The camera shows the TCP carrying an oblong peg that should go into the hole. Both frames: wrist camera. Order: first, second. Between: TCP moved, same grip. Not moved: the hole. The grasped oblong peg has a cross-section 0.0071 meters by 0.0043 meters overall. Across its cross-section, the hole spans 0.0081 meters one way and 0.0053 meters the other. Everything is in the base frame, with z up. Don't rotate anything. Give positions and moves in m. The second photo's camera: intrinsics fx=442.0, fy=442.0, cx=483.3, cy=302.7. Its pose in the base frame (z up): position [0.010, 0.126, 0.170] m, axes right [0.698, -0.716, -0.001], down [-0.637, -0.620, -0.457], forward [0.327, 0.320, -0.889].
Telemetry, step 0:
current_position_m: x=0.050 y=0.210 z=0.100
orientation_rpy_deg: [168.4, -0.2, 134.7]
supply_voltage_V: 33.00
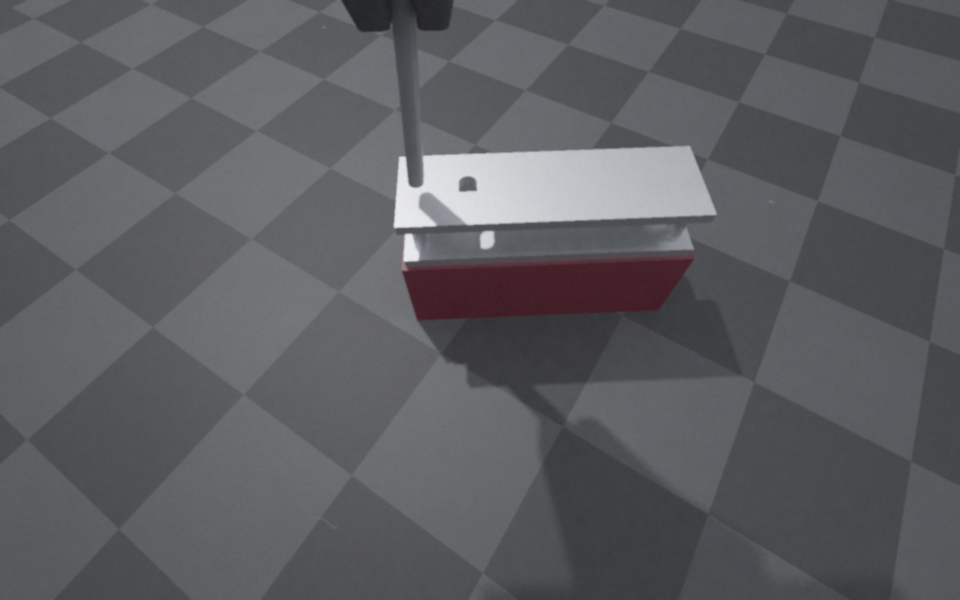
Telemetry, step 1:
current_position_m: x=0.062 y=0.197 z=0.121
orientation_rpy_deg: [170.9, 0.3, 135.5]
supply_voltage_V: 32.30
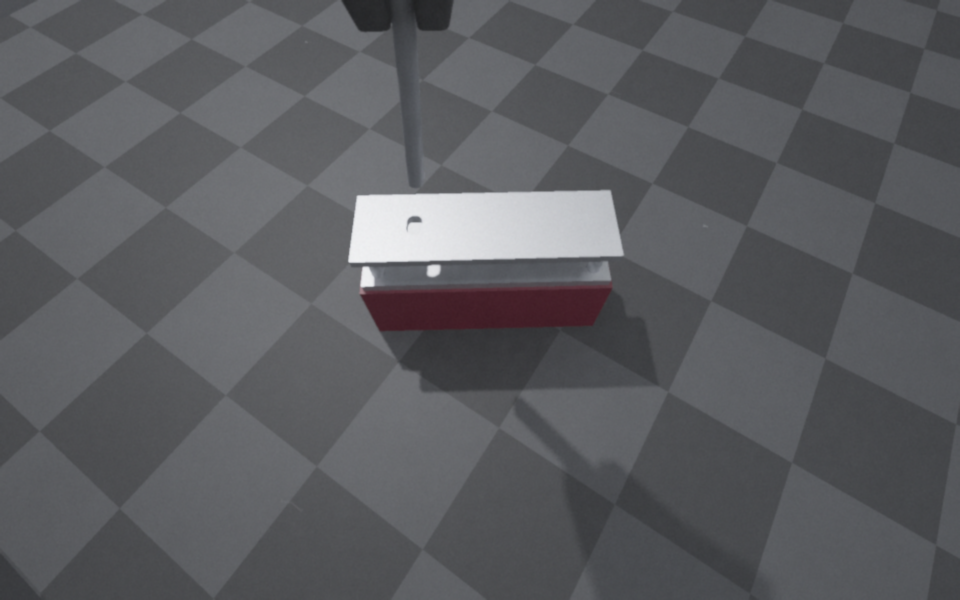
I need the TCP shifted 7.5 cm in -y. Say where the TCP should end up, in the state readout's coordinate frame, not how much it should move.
x=0.062 y=0.122 z=0.121

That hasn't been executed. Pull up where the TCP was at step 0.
x=0.050 y=0.210 z=0.100
